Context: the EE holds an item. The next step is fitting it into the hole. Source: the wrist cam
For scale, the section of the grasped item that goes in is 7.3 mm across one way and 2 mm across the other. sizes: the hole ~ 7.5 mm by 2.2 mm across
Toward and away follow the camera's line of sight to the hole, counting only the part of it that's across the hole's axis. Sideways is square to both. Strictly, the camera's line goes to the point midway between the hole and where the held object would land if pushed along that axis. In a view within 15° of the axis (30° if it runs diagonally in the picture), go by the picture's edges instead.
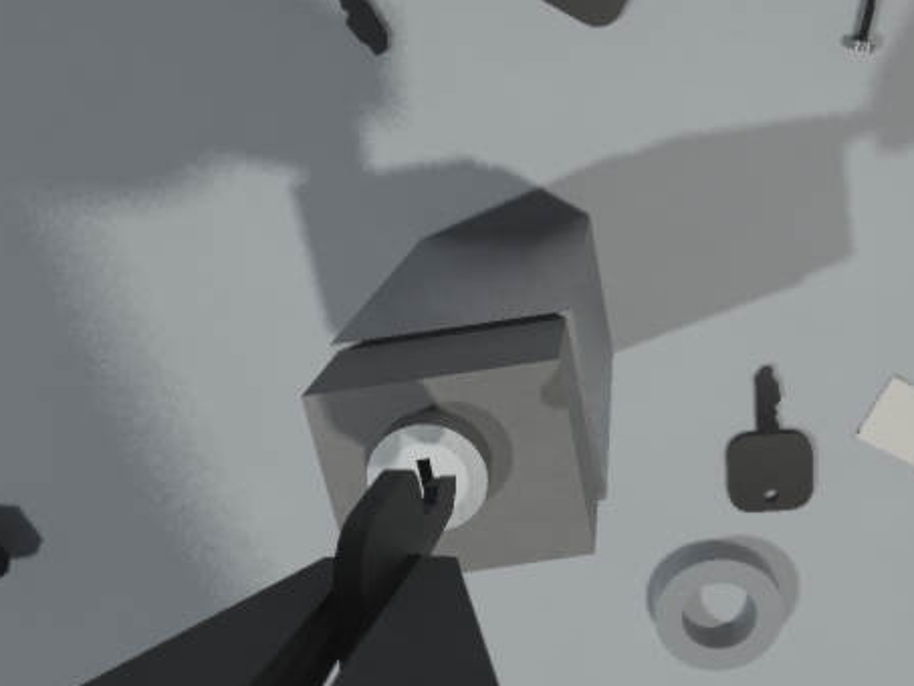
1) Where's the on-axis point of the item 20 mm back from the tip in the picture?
(414, 542)
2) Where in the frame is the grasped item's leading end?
(449, 481)
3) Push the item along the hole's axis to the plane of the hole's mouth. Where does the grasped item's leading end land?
(464, 439)
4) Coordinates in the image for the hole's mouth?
(427, 479)
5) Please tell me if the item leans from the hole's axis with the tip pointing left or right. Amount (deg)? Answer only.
right, 4°
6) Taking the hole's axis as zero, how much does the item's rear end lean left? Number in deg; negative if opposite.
4
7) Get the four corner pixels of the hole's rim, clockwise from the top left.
(415, 459), (429, 458), (438, 498), (425, 500)
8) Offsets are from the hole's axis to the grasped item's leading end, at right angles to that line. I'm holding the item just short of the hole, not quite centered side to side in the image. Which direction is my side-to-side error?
Rightward.
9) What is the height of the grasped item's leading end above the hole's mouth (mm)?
15 mm
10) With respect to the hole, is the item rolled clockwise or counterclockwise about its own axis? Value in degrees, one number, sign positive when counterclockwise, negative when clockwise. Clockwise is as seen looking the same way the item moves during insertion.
-8
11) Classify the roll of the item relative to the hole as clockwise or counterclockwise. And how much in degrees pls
clockwise, 8°
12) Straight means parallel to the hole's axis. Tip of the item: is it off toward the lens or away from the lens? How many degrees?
Away from the lens, 2°
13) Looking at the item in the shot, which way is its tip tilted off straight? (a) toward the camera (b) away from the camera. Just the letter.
b
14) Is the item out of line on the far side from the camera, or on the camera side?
On the camera side, 9 mm.
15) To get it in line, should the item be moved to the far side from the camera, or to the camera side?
To the far side from the camera, 9 mm.
